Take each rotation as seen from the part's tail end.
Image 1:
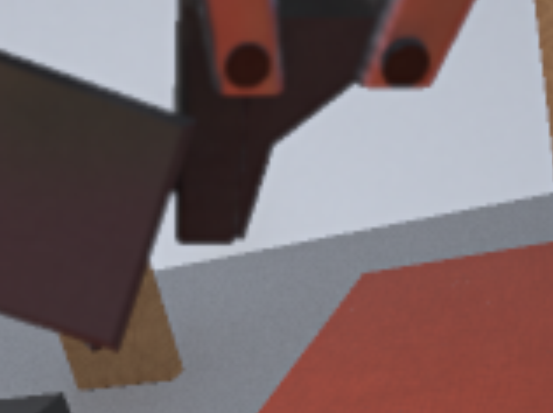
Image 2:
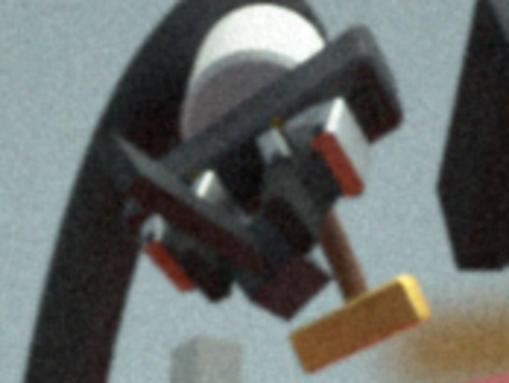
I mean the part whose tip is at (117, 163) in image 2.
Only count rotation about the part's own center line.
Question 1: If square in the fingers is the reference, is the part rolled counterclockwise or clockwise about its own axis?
Clockwise
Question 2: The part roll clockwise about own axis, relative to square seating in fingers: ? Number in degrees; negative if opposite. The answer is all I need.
19
